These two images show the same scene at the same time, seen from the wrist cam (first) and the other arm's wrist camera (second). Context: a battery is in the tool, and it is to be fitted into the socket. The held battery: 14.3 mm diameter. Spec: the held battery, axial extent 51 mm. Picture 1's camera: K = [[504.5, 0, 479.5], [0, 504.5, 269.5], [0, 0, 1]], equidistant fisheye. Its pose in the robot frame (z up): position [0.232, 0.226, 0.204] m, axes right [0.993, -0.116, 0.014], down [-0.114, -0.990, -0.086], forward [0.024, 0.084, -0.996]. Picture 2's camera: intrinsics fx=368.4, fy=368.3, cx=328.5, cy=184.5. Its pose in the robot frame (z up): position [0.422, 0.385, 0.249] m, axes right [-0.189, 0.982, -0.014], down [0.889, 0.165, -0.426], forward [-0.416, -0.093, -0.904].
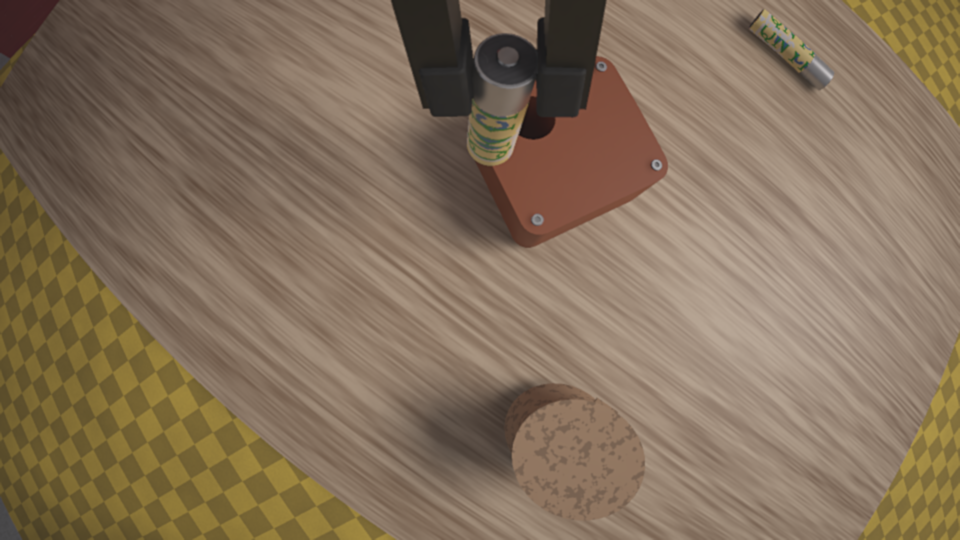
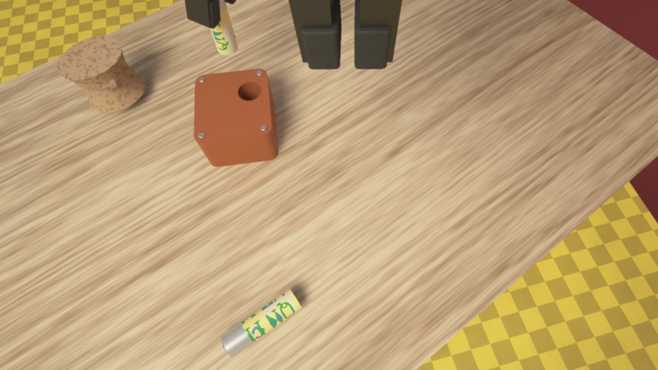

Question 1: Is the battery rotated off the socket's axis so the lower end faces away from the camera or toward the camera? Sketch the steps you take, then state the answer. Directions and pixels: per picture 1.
If it were straight, the battery would be seen about 19° from end-on
It's seen about 22° from end-on
Its upper end leans 22 - 19 = 3° away from the camera, so its lower end points toward the camera
So: Toward
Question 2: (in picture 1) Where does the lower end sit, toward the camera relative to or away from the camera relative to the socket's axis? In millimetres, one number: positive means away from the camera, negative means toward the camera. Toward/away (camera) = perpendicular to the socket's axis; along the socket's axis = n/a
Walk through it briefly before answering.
Picture 1: lower end at (490, 144), socket at (532, 117)
Picture 2: lower end at (227, 47), socket at (249, 91)
Let g be the gap along the axis, d the offset away from picture 1's camera, and s the offset to the right in picture 1
s ≈ -11.6 mm
In picture 1 it looks -11.5 mm out along the axis: 0.39 g + 0.92 d + 0.07 s = -11.5
In picture 2 it looks 32.2 mm out along the axis: 0.66 g - 0.57 d - 0.5 s = 32.2
Solving: g = 21.9 mm, d = -20.9 mm
So: -20.9
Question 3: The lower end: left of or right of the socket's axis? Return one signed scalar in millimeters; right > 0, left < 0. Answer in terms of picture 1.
-11.6
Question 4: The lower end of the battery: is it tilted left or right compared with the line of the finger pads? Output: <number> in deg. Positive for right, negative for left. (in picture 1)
-7
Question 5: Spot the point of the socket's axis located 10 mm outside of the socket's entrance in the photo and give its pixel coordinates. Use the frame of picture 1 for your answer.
(535, 106)
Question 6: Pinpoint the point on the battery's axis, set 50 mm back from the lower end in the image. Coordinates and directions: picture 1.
(507, 58)
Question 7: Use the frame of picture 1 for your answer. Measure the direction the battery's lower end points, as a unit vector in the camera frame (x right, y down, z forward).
[-0.05, 0.13, 0.99]
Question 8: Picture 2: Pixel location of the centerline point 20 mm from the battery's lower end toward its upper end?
(220, 25)
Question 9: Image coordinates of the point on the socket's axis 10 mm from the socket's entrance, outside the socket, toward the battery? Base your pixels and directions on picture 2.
(246, 81)
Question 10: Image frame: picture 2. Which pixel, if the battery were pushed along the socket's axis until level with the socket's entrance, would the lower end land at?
(235, 69)
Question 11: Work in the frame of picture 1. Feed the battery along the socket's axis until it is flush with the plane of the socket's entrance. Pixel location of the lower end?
(488, 164)
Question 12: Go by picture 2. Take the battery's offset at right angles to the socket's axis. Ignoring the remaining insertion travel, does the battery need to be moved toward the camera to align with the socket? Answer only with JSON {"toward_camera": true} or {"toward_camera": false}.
{"toward_camera": true}
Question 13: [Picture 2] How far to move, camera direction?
23.5 mm toward the camera.
